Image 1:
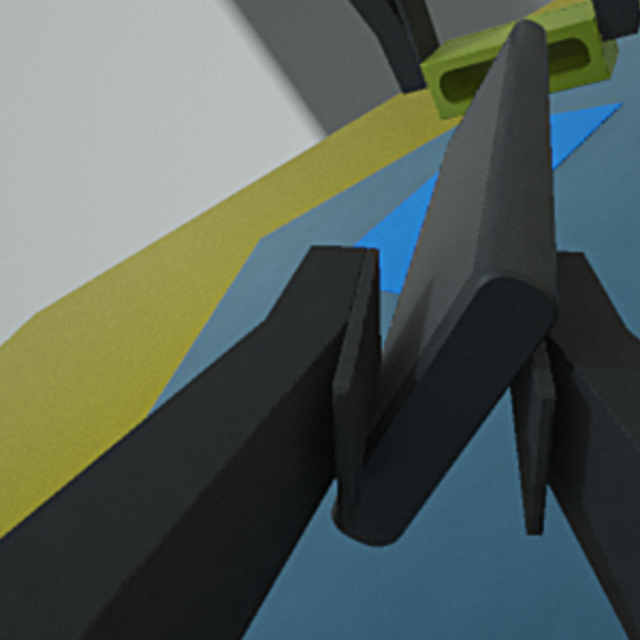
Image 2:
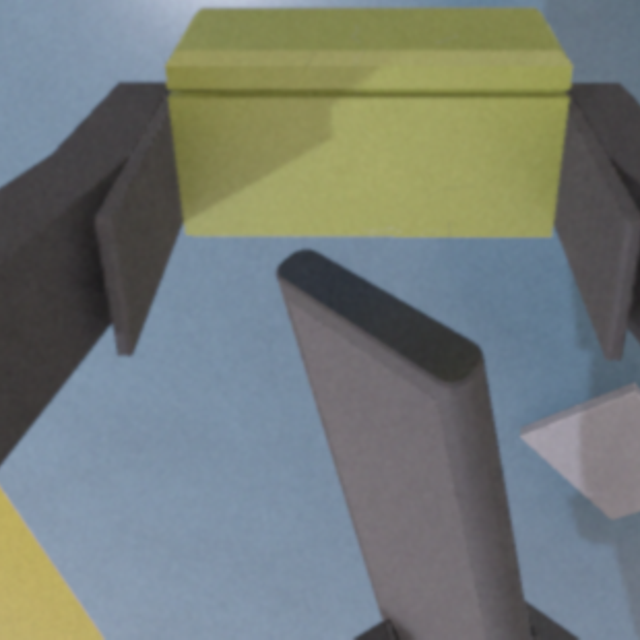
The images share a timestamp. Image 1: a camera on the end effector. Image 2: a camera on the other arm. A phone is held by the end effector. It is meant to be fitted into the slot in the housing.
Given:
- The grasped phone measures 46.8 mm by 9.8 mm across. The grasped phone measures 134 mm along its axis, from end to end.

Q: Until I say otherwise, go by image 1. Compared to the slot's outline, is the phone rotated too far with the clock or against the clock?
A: against

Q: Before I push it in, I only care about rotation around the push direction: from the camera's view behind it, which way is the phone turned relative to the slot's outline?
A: Counterclockwise

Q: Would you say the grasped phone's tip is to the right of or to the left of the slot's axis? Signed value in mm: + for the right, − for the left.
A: 0.0

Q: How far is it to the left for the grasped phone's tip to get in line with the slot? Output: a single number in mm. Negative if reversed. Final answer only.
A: 0.0

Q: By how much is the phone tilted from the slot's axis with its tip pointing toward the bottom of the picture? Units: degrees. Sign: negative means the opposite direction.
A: 3

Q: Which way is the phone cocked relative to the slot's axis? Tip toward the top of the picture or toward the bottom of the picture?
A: down

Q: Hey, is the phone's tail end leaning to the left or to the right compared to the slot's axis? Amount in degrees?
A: 10° right

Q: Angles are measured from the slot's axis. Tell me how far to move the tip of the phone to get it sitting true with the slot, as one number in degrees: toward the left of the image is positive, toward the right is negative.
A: -10°

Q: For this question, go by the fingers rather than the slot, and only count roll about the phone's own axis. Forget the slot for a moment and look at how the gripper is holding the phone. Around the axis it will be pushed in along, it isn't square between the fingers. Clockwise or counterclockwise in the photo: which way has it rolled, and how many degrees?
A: clockwise, 26 degrees

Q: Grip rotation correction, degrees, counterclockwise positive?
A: +26°
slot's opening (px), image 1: [511, 72]
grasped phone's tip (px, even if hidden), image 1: [494, 95]
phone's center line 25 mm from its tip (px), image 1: [489, 125]
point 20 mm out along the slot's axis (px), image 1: [496, 93]
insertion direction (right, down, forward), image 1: [0.31, -0.44, 0.84]
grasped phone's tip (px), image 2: [368, 306]
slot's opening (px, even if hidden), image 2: [367, 199]
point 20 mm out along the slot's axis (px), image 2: [367, 292]
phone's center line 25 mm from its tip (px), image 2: [392, 403]
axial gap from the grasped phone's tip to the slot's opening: 22.9 mm
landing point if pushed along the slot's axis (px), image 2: [368, 201]
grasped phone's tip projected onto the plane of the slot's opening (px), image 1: [511, 71]

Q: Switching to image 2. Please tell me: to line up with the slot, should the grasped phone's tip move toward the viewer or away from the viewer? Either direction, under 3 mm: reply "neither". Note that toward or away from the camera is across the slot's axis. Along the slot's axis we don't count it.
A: neither

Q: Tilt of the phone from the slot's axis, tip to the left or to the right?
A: left

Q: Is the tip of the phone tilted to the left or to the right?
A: The tip is tilted to the left.
